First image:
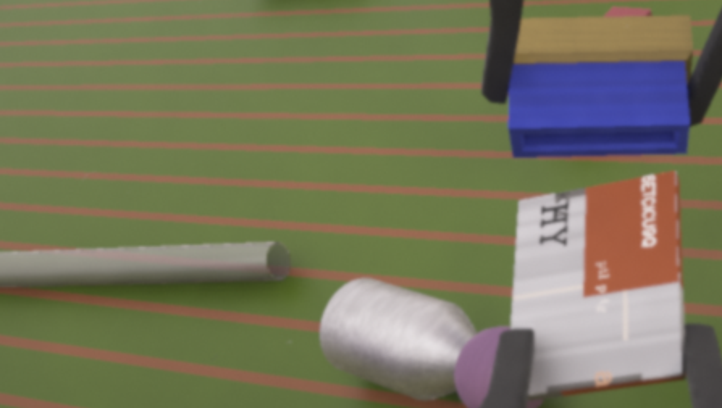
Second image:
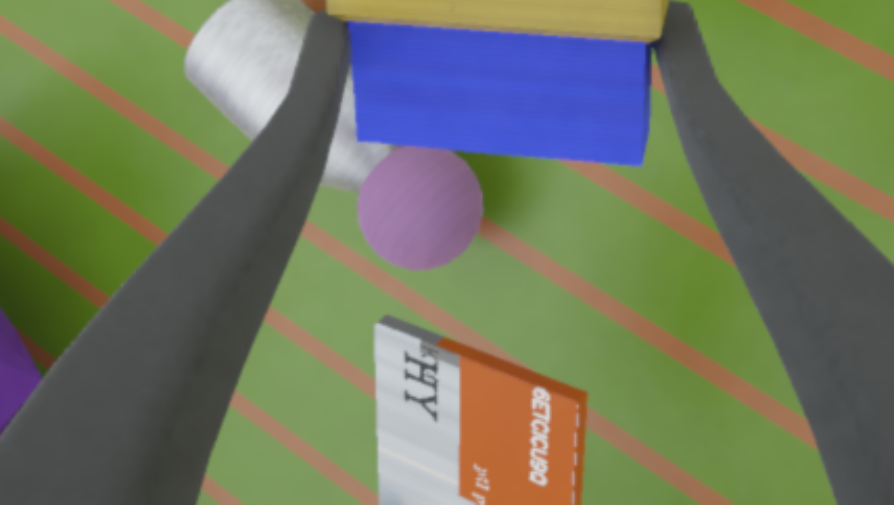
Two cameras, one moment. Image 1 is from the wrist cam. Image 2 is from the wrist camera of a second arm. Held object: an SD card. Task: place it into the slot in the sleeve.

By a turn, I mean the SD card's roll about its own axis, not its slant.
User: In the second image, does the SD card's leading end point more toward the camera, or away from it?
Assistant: toward

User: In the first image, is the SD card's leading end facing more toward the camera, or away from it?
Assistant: away

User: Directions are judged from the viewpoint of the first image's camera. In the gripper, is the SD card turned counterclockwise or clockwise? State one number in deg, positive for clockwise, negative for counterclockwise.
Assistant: -18
